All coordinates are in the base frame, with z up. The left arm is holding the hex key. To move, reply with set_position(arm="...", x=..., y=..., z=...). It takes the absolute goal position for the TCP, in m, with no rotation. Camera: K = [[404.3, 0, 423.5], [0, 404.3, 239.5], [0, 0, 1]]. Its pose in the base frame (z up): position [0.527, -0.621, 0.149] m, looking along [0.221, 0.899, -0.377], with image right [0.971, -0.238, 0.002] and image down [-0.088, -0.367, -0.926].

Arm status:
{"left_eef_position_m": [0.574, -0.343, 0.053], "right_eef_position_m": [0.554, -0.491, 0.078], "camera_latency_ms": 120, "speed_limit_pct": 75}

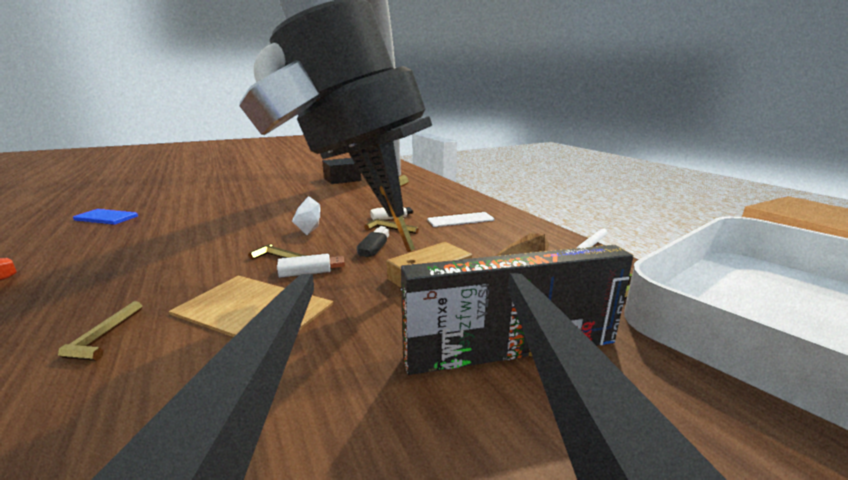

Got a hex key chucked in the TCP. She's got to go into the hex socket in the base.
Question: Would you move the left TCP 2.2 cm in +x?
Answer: set_position(arm="left", x=0.596, y=-0.343, z=0.053)
